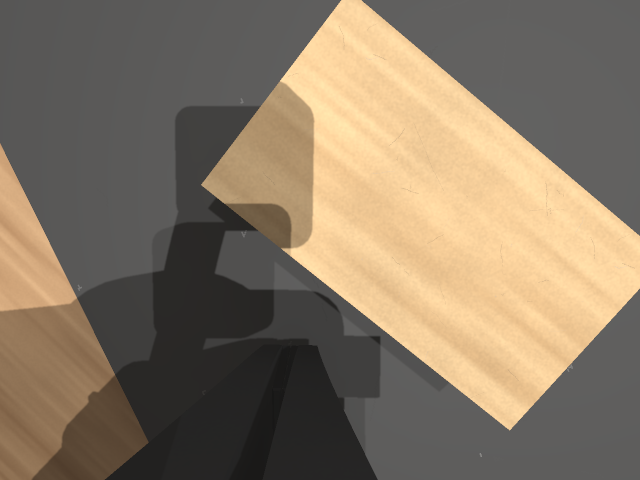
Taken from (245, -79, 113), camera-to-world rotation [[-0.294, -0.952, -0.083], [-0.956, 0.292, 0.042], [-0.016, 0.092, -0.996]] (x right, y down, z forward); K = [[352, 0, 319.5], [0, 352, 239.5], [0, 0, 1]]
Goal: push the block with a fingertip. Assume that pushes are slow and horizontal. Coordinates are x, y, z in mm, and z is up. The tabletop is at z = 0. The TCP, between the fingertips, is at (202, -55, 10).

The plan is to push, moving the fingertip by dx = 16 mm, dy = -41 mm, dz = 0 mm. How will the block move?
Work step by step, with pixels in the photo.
The push goes from (291, 365) to (408, 276).
In the photo, it goes mostly right.
The center of mass is at (416, 219). Projected to the push's height, it's at (411, 219).
The push's line passes below the center of mass.
Pushing right, below the center of mass, turns it counterclockwise.
Answer: It slides, and turns counterclockwise by about 20° (seen from above).
